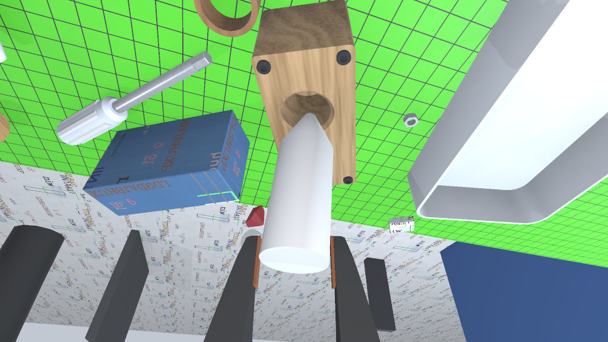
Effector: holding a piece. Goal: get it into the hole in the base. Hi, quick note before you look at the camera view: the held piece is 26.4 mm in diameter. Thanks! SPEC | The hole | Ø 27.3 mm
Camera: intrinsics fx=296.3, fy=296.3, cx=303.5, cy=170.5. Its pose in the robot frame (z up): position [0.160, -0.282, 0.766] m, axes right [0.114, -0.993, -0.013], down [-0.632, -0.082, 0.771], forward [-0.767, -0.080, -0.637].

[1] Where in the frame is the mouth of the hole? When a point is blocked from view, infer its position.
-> (305, 114)

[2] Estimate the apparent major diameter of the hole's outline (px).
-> 49 px

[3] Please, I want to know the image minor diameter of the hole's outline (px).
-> 39 px

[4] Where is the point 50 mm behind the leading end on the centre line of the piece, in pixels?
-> (301, 196)

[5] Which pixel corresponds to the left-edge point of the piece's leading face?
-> (303, 117)

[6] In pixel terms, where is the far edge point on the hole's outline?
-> (305, 132)

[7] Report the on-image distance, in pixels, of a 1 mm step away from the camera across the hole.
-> 1.4

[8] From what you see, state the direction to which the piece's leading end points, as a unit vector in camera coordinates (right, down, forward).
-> [0.09, -0.79, 0.61]

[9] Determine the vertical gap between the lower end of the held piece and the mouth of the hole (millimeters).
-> 5.0 mm

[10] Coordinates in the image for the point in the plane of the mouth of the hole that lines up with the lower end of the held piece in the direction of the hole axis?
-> (309, 111)

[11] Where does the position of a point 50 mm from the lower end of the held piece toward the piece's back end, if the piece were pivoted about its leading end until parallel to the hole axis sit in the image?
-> (309, 194)

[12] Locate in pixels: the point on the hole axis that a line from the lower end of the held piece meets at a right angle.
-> (305, 120)

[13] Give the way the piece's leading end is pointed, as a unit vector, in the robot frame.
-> [0.04, -0.07, -1.00]

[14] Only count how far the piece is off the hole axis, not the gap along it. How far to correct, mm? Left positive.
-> 2.1 mm

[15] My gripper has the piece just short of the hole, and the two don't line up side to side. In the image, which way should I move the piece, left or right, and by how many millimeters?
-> Left, 2.1 mm

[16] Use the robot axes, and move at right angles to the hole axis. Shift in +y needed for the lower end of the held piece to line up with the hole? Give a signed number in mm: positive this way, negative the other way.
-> 1.9

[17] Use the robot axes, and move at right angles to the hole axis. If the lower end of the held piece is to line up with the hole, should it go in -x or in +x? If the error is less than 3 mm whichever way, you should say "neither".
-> neither

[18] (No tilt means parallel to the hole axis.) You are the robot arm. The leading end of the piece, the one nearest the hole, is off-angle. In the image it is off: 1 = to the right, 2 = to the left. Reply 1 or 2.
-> 1

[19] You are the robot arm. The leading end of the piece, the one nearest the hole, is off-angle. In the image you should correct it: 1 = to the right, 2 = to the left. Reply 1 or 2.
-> 2

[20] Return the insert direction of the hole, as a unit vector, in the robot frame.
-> [0.00, 0.00, -1.00]

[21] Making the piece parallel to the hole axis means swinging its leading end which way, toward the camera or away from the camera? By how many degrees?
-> away, 1.9°

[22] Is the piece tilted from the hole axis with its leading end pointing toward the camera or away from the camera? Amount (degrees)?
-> toward, 1.9°

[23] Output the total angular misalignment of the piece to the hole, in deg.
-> 4.7°
